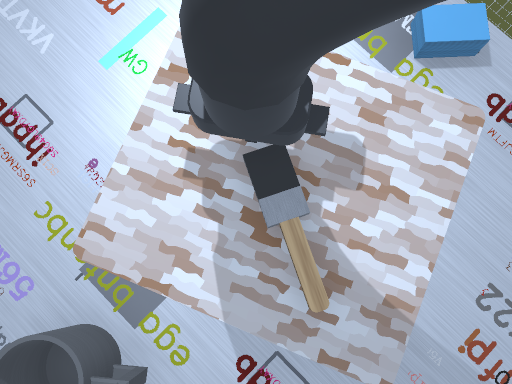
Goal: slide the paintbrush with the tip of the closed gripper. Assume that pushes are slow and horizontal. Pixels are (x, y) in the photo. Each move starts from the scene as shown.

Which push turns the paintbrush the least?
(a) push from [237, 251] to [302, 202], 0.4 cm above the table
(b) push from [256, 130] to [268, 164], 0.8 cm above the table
(b)

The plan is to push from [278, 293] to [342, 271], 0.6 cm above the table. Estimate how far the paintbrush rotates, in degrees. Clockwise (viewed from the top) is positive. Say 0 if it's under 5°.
-29

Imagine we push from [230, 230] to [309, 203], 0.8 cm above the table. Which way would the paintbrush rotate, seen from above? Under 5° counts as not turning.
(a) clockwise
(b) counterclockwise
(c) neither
a
